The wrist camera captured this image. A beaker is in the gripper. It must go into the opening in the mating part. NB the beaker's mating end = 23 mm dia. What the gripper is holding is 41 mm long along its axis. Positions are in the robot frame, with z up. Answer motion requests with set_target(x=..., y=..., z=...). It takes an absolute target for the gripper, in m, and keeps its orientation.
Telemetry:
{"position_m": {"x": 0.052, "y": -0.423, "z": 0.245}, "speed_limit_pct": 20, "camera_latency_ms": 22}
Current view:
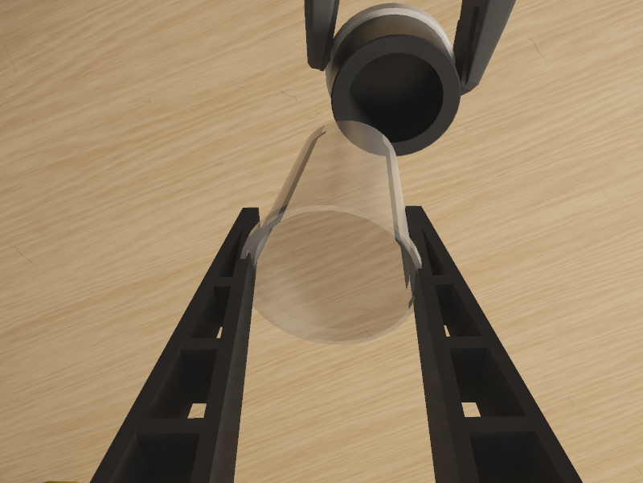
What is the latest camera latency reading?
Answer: 22 ms
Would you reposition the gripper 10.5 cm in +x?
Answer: set_target(x=0.157, y=-0.423, z=0.245)
